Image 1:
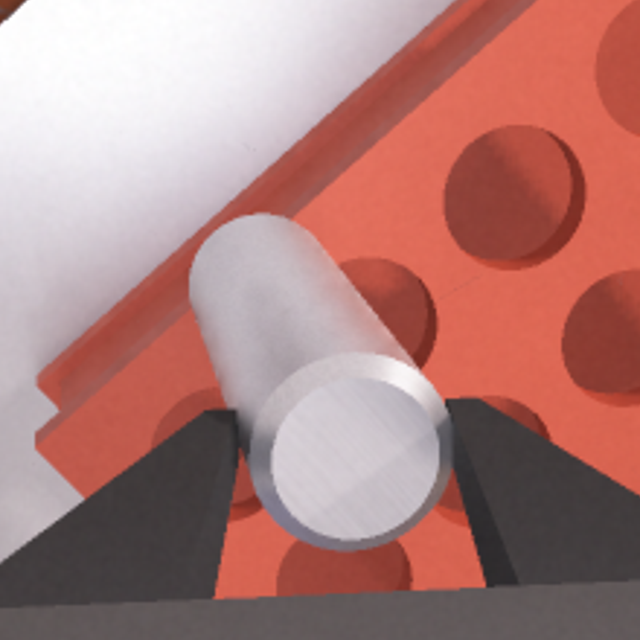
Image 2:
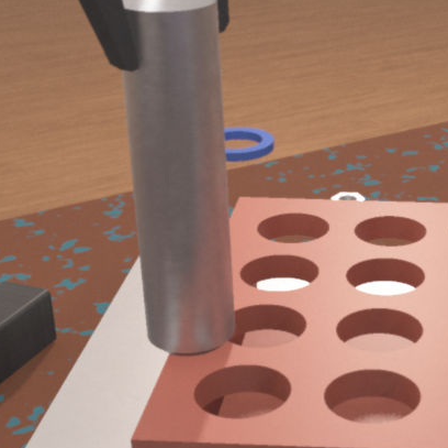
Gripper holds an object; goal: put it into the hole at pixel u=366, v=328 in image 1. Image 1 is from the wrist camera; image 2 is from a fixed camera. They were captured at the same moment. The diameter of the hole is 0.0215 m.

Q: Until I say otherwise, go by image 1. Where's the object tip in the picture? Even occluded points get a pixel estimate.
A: (259, 282)
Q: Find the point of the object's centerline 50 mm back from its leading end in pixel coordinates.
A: (308, 372)
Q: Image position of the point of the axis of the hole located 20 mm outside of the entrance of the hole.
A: (392, 363)
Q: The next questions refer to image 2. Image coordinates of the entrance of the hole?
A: (263, 325)
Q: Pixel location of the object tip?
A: (192, 337)
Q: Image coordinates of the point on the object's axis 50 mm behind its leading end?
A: (177, 141)
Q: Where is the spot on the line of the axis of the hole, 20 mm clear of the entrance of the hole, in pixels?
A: (259, 252)
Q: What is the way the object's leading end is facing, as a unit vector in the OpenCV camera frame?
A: [-0.01, 0.91, 0.42]
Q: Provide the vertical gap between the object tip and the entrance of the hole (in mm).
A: 0.2 mm
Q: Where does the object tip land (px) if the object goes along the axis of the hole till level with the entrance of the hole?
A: (192, 338)
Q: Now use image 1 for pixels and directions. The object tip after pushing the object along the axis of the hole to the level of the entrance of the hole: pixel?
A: (259, 282)
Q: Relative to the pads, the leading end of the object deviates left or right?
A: Left
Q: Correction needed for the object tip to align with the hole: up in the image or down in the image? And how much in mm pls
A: Down, 7.4 mm
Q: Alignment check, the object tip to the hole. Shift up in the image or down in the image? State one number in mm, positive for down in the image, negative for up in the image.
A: 7.4
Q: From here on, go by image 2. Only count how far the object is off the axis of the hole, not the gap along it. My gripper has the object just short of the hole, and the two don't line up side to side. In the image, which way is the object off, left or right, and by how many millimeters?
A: Left, 17.2 mm
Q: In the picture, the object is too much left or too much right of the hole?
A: Too much left
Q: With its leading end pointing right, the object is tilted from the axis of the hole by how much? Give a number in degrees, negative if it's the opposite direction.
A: 0.0
